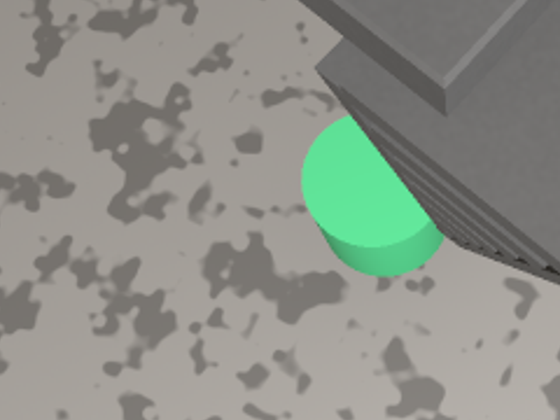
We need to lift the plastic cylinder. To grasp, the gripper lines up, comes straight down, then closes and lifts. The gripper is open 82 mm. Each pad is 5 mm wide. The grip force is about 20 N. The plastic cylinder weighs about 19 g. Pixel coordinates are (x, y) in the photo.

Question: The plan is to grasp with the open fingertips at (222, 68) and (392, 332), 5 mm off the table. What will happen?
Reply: A finger catches its edge, and pushes it aside.
